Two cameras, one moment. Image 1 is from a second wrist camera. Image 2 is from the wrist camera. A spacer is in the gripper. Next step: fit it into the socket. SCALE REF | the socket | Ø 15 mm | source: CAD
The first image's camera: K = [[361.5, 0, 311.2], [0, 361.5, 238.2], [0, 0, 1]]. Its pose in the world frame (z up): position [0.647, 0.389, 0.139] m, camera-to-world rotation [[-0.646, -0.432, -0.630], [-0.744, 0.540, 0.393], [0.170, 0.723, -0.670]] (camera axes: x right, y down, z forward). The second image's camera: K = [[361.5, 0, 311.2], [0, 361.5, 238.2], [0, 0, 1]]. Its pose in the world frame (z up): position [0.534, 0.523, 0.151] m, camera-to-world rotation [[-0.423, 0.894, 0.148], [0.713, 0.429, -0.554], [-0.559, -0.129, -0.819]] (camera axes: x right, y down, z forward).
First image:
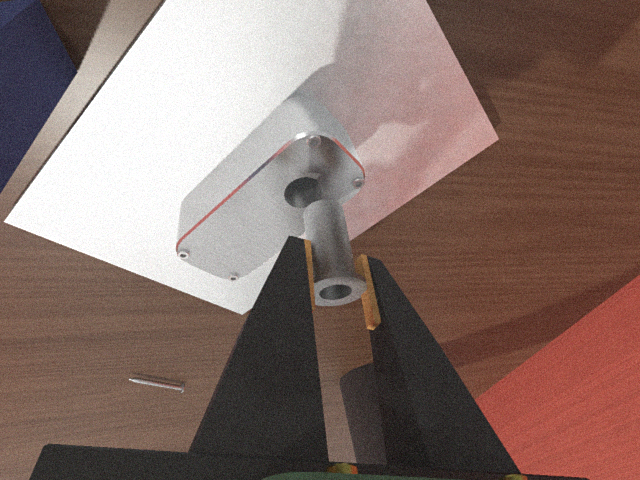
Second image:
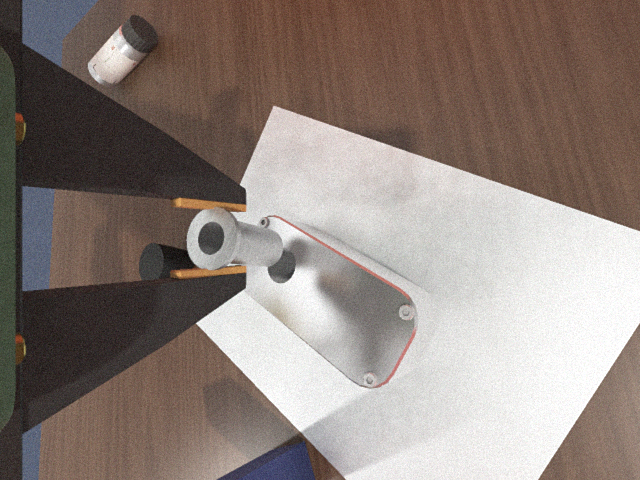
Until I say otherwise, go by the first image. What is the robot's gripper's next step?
Swing the spacer's back end 5° right and 7° towards the camera, pivoting on its tip. Move the spacer 5.2 mm left and 3.4 mm towards the camera. Then guide it straight in.
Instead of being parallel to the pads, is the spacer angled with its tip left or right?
left
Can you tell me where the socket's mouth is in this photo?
[303, 193]
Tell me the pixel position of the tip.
[323, 213]
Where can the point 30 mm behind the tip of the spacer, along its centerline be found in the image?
[334, 285]
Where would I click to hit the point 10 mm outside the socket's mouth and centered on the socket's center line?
[308, 211]
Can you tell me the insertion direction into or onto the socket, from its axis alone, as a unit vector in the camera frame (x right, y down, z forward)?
[-0.17, -0.72, 0.67]
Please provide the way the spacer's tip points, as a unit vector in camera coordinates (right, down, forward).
[-0.10, -0.81, 0.57]
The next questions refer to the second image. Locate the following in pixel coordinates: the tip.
[266, 247]
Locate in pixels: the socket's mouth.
[281, 265]
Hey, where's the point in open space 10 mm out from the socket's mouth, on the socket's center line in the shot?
[265, 263]
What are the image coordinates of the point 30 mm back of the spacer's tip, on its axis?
[215, 239]
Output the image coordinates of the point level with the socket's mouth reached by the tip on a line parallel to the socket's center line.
[282, 250]
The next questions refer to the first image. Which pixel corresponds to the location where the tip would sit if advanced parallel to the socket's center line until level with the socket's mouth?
[318, 196]
